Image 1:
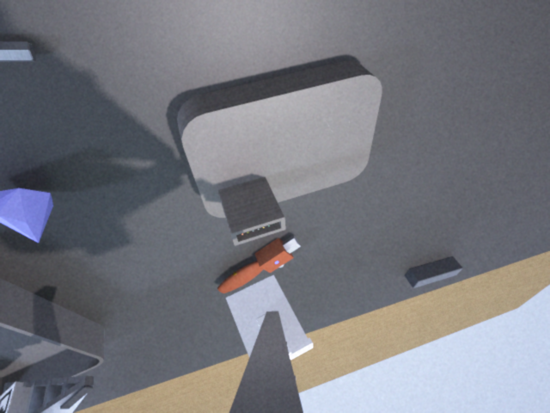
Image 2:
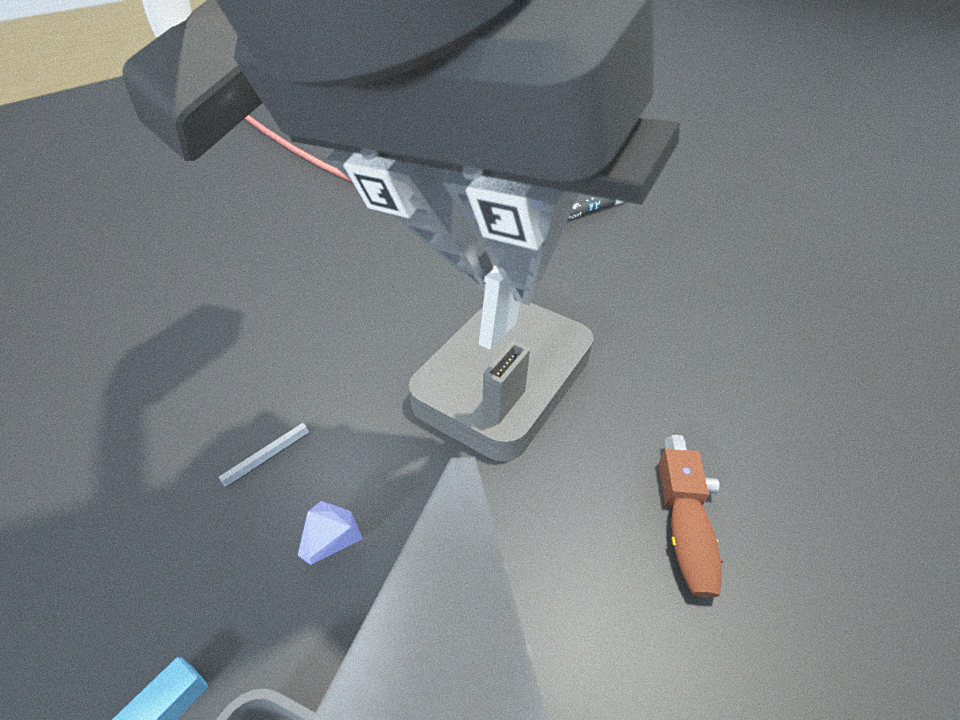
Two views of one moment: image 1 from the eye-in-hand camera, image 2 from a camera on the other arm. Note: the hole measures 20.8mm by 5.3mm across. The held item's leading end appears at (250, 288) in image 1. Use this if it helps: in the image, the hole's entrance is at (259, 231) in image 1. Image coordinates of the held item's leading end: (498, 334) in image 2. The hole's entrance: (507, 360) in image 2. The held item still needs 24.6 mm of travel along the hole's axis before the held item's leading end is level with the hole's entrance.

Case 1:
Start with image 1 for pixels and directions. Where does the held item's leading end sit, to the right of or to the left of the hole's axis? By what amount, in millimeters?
left, 11.4 mm

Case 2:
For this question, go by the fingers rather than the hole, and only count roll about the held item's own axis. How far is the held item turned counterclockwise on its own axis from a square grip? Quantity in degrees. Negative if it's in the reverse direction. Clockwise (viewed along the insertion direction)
4.1

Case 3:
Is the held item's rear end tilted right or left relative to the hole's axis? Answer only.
right

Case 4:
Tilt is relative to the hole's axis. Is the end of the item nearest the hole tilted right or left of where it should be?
left
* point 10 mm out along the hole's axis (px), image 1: (266, 249)
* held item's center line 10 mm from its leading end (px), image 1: (260, 310)
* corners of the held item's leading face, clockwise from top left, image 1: (225, 297), (273, 274), (274, 280), (228, 302)
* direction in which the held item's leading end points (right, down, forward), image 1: [-0.43, -0.67, 0.60]
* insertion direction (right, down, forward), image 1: [-0.32, -0.70, 0.64]
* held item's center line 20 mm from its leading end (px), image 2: (504, 290)
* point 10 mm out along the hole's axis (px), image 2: (508, 343)
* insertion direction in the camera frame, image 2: [-0.02, 0.70, 0.71]
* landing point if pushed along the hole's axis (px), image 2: (495, 377)
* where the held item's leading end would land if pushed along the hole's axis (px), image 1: (235, 240)

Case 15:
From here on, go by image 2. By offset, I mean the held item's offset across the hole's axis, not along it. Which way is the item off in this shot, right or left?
It's off to the left.

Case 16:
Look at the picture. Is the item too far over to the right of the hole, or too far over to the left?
left

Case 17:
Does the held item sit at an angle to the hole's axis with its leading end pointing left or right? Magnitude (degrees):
left, 3.9 degrees

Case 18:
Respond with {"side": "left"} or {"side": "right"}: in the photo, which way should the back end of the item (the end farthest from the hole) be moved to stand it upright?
{"side": "left"}

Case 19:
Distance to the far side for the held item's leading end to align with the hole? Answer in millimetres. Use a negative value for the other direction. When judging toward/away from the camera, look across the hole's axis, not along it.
10.4

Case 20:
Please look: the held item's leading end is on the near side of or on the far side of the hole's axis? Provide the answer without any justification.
near side
